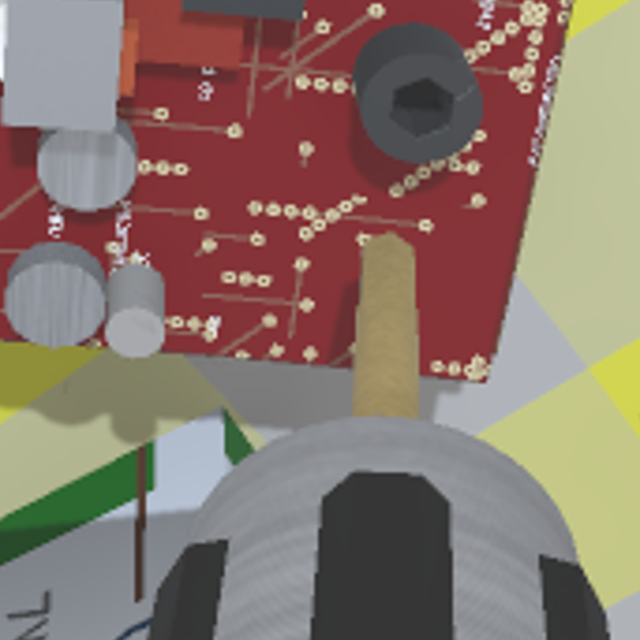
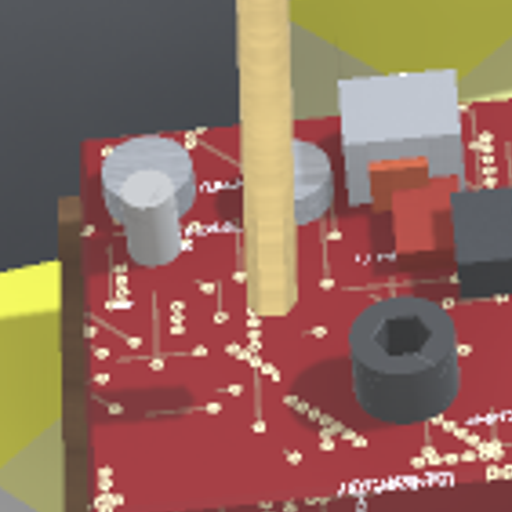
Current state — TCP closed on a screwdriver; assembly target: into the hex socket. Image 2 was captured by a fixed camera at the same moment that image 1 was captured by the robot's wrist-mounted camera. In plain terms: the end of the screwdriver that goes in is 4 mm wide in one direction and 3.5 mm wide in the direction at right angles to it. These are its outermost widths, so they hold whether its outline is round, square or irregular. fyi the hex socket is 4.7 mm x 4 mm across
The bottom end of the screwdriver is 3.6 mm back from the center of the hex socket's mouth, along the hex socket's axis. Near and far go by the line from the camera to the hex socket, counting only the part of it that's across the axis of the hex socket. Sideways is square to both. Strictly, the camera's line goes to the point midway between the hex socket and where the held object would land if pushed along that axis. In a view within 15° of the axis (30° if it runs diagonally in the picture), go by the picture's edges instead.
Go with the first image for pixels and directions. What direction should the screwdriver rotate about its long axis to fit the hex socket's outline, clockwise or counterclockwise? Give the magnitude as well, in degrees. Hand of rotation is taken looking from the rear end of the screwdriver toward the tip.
0°
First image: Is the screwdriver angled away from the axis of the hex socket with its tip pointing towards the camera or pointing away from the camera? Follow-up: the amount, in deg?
6° away
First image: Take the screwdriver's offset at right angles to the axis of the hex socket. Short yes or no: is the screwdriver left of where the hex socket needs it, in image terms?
Yes
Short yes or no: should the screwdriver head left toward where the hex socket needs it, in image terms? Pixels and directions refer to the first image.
No
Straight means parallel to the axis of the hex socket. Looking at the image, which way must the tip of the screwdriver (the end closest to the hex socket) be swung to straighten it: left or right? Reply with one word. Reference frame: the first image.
left
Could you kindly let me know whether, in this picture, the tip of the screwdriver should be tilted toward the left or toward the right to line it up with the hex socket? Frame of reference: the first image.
The tip should be tilted toward the left.
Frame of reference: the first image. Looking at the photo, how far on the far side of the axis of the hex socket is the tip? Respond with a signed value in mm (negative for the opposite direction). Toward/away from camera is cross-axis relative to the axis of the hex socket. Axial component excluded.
8.8
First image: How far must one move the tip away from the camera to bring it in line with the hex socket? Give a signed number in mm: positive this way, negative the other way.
-8.8
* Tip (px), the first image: [387, 255]
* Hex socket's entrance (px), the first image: [422, 108]
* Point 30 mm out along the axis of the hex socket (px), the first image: [490, 328]
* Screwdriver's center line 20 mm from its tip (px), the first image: [386, 388]
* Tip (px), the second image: [272, 304]
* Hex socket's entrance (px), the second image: [402, 335]
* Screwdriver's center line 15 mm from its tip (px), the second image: [267, 155]
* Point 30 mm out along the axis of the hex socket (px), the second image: [374, 66]
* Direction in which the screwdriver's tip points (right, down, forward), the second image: [-0.01, 0.85, 0.52]
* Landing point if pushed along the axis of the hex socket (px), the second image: [275, 335]
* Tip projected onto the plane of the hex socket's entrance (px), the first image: [381, 232]
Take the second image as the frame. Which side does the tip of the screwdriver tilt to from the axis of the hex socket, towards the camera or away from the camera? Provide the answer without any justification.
Towards
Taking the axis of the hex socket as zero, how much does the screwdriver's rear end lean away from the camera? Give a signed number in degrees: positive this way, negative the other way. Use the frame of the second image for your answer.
7
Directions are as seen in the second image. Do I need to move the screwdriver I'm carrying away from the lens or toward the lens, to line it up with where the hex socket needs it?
I need to move it toward the lens.
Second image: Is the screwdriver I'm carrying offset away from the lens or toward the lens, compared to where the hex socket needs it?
It's offset away from the lens.
